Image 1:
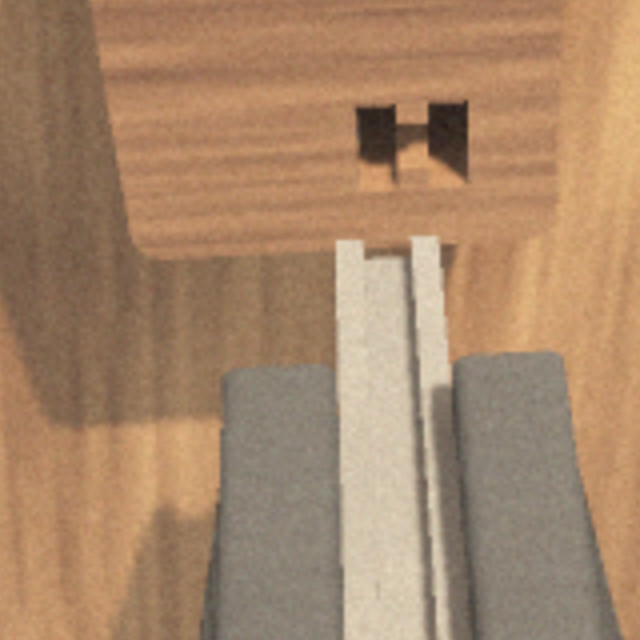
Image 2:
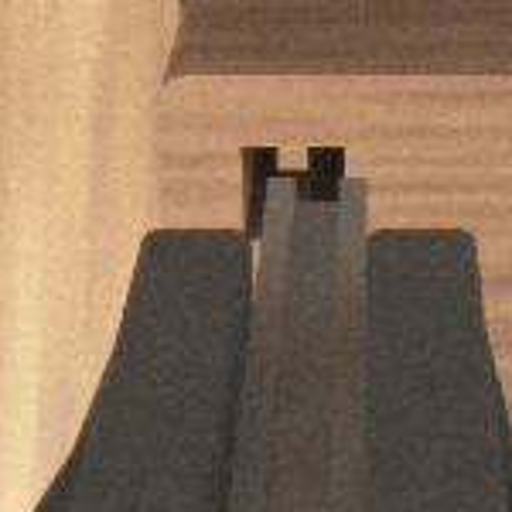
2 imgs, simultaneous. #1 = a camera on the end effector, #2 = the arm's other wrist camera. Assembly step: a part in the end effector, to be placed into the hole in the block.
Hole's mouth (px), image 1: [413, 146]
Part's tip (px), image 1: [388, 273]
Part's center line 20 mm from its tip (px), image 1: [398, 457]
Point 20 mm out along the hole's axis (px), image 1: [425, 316]
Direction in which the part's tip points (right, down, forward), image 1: [-0.06, -0.66, 0.75]
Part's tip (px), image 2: [318, 219]
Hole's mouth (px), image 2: [293, 193]
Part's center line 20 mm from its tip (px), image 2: [309, 362]
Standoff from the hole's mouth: 11.4 mm
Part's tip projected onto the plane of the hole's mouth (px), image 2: [322, 157]
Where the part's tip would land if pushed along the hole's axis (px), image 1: [383, 180]

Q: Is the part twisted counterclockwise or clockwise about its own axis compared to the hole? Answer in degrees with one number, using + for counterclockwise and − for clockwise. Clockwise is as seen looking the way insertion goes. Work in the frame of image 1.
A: 0

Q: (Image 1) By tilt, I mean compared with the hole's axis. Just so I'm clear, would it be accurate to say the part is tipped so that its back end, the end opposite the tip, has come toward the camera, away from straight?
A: Yes

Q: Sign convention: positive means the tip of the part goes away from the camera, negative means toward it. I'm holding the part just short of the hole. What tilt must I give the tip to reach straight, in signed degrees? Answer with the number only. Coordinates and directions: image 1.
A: -2

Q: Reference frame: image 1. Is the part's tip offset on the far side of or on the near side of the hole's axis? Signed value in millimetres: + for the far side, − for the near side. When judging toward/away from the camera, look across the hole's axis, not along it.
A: +3.6

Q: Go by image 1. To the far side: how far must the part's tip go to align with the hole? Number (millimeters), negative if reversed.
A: -3.6
